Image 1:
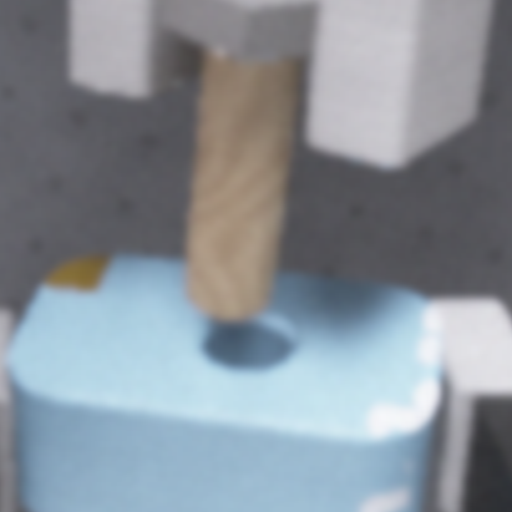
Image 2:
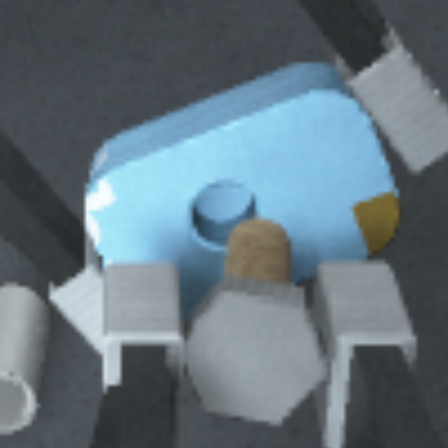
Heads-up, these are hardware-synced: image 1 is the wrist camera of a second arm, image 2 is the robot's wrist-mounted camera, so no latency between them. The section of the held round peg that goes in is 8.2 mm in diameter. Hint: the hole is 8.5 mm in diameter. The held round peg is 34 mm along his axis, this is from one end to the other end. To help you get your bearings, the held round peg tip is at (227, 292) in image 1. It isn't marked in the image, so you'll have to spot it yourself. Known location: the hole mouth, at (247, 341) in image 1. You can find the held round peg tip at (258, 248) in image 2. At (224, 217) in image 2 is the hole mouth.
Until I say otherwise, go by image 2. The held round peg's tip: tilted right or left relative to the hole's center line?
right
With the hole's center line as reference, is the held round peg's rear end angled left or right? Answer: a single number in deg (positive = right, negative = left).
-5
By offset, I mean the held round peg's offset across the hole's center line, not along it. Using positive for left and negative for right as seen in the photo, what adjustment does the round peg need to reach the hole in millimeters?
+3.7 mm
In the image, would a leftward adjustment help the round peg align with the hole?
Yes
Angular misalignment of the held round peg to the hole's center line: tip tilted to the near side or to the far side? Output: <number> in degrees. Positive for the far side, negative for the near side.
1
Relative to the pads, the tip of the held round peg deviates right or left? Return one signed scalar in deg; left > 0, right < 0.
-7
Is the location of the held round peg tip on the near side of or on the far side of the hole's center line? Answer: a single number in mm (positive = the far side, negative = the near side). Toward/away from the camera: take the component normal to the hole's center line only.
4.3
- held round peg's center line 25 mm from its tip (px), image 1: (254, 57)
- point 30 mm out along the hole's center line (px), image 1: (256, 40)
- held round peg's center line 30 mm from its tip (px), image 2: (252, 345)
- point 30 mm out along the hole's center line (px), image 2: (236, 310)
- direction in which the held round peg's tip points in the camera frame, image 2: [0.17, -0.37, 0.91]
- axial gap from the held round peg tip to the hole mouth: 1.8 mm
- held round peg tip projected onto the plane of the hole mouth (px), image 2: (257, 243)
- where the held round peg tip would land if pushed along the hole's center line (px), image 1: (227, 307)
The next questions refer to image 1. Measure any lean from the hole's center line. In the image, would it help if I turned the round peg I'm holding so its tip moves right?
Yes
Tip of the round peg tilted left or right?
Left
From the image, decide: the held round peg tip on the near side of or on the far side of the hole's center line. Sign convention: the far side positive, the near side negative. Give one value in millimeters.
5.4
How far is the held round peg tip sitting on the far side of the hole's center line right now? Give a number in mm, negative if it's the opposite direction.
5.4
